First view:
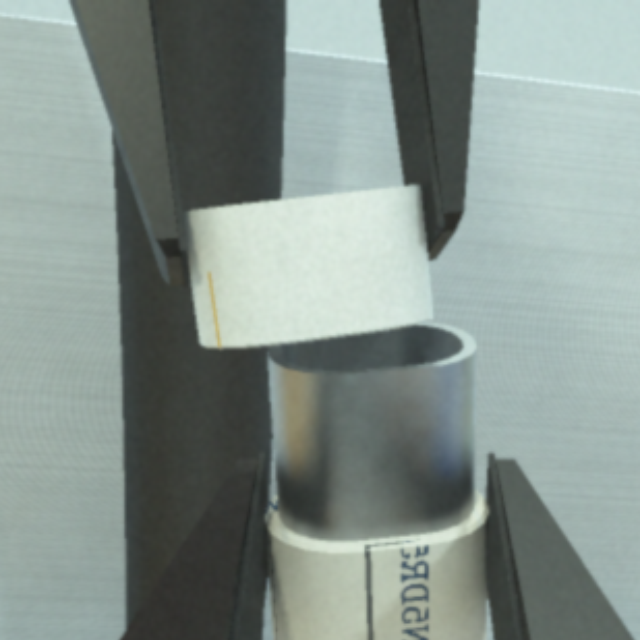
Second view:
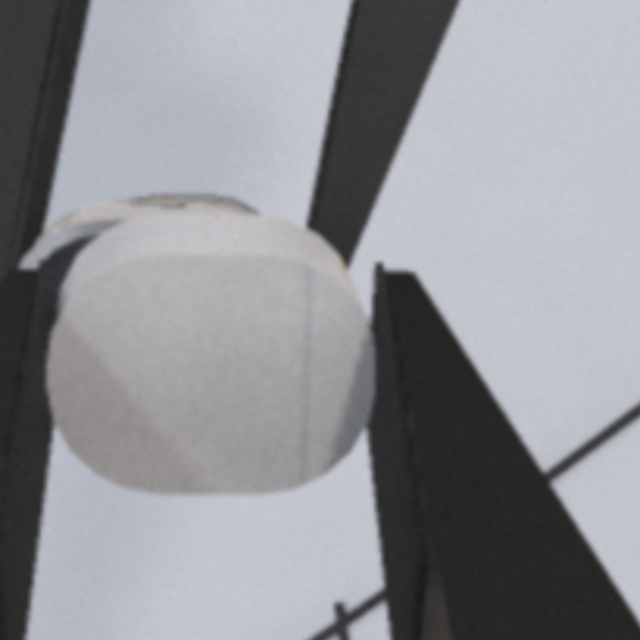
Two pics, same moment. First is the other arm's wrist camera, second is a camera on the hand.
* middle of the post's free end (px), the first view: (371, 346)
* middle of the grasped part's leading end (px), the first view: (317, 330)
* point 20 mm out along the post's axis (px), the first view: (367, 192)
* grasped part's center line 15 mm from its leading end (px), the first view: (302, 212)
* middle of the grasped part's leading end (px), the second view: (208, 326)
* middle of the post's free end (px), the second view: (139, 322)
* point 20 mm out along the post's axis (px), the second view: (124, 339)
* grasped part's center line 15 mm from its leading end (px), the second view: (211, 371)
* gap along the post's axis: 3 mm
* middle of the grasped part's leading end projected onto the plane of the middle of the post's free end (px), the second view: (208, 323)
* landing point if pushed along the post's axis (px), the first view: (318, 350)
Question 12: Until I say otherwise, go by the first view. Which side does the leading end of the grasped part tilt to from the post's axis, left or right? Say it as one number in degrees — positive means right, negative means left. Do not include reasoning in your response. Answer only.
5
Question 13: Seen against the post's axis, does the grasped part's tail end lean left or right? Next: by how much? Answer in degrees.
left, 5 deg
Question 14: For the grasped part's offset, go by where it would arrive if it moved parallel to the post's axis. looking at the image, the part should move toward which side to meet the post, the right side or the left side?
the right side
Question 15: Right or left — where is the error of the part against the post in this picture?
Left
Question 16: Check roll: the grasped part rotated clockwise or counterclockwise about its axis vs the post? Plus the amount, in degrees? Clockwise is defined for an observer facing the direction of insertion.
counterclockwise, 1 deg
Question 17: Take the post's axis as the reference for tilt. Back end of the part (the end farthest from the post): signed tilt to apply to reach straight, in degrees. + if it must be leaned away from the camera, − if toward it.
-11°
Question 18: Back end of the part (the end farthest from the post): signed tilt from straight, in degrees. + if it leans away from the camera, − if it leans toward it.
11°
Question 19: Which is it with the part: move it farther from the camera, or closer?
Move it farther from the camera, 1 mm.
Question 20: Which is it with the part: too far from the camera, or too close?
Too close to the camera, 1 mm.
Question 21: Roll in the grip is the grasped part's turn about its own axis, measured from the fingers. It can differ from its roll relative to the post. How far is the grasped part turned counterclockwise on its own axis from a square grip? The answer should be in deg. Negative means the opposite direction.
0
